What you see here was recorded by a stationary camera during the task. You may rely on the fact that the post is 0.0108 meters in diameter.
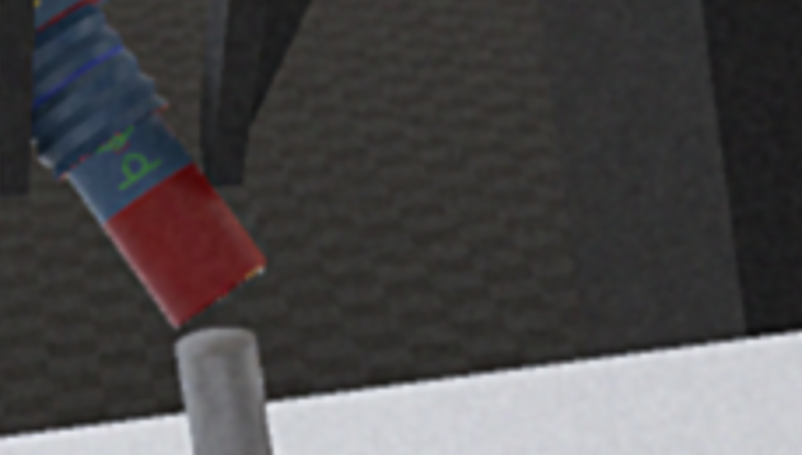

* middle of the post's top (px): (215, 342)
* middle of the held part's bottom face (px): (222, 296)
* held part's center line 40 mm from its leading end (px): (48, 53)
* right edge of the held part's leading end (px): (268, 264)
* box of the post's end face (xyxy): [176, 328, 255, 356]
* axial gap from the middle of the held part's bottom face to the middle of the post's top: 7 mm
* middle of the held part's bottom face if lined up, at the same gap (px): (207, 292)
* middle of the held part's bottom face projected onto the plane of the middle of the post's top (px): (229, 345)

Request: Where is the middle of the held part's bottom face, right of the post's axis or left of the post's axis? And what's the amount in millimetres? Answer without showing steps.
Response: right, 2 mm

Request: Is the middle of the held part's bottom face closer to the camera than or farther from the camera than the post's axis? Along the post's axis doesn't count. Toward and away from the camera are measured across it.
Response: closer

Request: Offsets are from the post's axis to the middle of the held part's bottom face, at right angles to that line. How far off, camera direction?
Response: 2 mm too close to the camera.

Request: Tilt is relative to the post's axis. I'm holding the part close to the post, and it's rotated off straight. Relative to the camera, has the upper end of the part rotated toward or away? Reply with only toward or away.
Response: away
